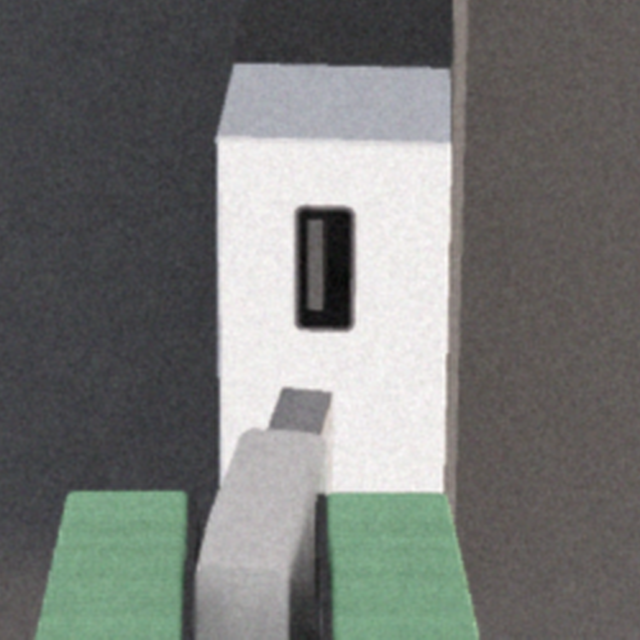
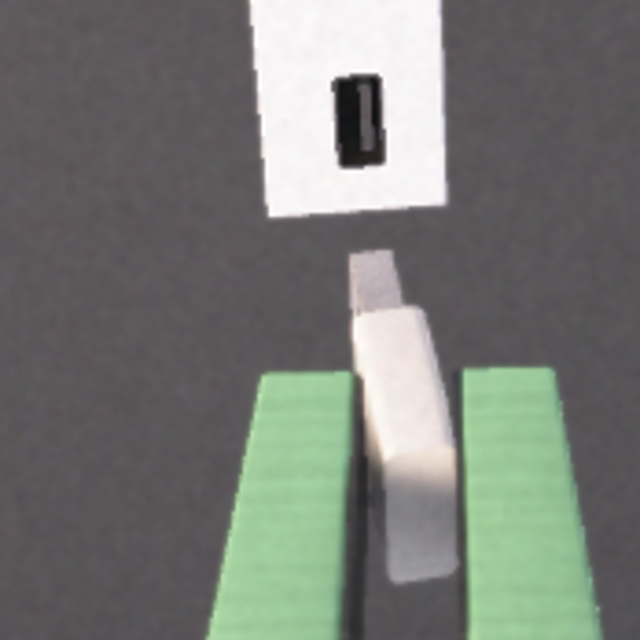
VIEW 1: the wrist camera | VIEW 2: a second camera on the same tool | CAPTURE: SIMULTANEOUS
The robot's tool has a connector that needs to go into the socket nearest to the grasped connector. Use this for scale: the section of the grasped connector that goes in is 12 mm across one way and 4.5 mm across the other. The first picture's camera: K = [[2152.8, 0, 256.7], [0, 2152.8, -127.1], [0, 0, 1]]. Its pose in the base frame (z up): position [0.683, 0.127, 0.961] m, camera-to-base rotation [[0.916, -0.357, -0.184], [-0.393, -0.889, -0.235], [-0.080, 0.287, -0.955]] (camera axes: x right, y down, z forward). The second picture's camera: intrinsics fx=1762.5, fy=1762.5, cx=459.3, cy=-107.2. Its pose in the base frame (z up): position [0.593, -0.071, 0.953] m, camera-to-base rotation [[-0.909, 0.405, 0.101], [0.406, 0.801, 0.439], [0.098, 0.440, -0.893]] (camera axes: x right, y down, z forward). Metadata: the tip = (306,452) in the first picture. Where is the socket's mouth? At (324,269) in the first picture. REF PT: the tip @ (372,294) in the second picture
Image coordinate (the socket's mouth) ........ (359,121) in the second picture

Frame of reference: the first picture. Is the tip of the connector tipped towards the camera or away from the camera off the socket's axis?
away

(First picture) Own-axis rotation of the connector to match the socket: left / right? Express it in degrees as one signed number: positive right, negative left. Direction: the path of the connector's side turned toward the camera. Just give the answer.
0
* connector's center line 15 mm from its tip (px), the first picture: (277,552)
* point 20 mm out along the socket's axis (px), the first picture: (313,373)
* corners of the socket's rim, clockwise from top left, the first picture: (297,208), (351,210), (350,328), (297,326)
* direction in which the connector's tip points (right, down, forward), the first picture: [0.17, -0.25, 0.95]
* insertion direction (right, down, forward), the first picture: [0.08, -0.29, 0.95]
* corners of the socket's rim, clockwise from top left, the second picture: (335,79), (378,76), (382,163), (340,166)
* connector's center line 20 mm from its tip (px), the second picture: (403,433)
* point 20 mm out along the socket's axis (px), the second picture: (367,220)
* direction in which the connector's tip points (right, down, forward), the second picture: [-0.19, -0.47, 0.86]
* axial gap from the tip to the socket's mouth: 32.8 mm
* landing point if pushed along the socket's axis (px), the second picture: (358,121)
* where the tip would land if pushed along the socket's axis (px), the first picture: (326,269)
